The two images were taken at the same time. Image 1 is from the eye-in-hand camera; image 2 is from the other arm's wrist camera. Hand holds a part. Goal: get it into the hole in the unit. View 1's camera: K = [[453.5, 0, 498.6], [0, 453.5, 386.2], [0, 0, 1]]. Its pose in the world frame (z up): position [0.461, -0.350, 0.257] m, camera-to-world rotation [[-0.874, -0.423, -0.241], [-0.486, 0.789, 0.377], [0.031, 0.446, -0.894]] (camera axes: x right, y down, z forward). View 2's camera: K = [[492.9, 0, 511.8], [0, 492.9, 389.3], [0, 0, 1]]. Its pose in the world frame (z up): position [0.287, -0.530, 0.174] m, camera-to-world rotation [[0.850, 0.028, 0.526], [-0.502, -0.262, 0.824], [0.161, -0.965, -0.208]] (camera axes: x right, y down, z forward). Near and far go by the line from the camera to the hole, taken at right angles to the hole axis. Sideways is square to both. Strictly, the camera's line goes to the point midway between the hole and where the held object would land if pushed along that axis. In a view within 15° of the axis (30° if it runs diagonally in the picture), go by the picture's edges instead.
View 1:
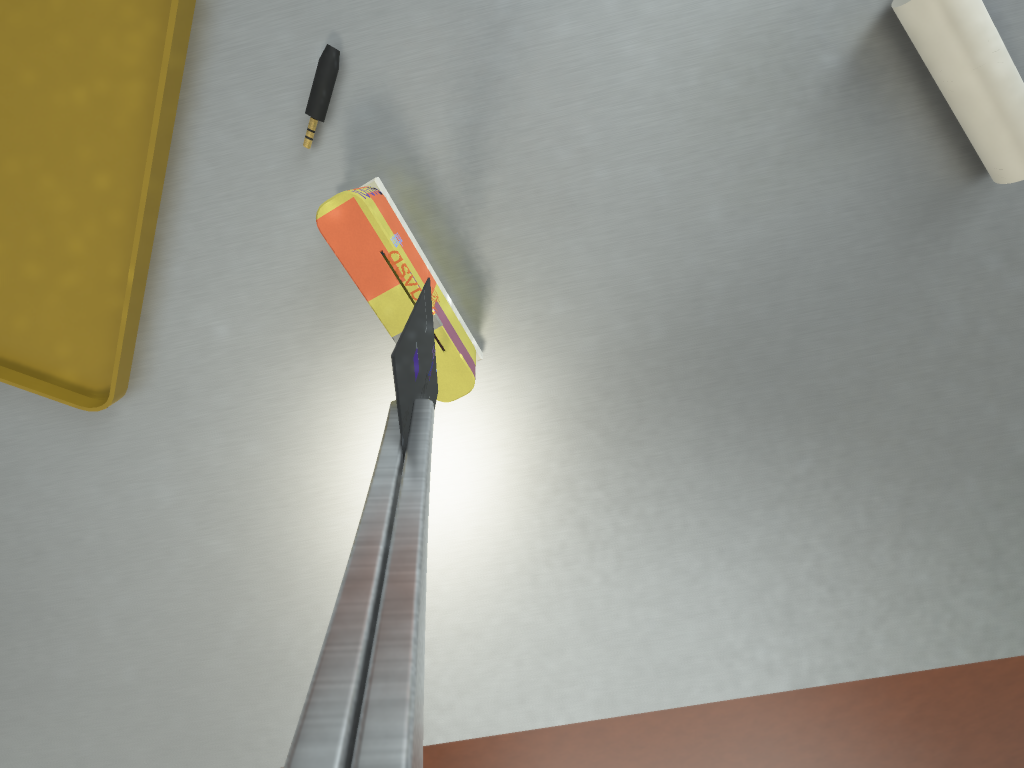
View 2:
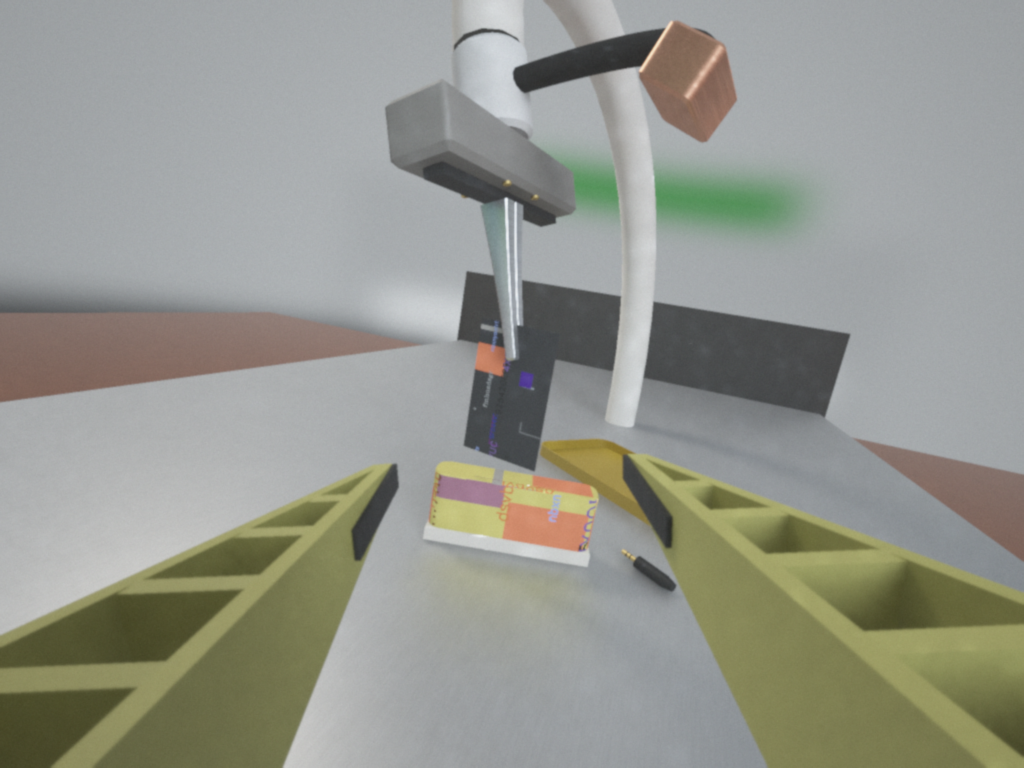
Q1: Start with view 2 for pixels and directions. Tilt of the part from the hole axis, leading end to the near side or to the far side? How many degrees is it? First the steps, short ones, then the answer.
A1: If it were straight, the part would be seen about 70° from end-on
It's seen about 70° from end-on
Its back end leans 70 - 70 = 0°
So: 0°
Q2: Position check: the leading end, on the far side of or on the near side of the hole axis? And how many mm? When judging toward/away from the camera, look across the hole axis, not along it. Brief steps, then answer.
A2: View 2: leading end at [497, 458], hole at [515, 482]
View 1: leading end at [433, 337], hole at [414, 304]
Let g be the gap along the axis, d the offset away from view 2's camera, and s the offset to the right in view 2
s ≈ -14.1 mm
In view 2 it looks 13.1 mm out along the axis: 0.92 g + 0.38 d + 0.01 s = 13.1
In view 1 it looks 9.4 mm out along the axis: 0.31 g + 0.79 d - 0.53 s = 9.4
Solving: g = 16.0 mm, d = -3.8 mm
So: Near side, 3.8 mm
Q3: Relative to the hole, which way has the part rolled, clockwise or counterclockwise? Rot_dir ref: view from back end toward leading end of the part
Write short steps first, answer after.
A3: Across its leading end, its midline runs from [465, 446] to [532, 470]
Matched to the hole, that would run from [458, 451] to [537, 464]
So it's rolled about 28° clockwise
So: Clockwise
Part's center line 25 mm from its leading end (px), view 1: [427, 359]
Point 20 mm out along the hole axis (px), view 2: [520, 453]
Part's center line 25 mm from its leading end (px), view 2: [503, 421]
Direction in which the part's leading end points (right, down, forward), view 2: [-0.16, 0.96, 0.21]
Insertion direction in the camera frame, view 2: [-0.16, 0.96, 0.21]
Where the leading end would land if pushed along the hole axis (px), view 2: [494, 481]
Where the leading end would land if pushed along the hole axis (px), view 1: [436, 326]
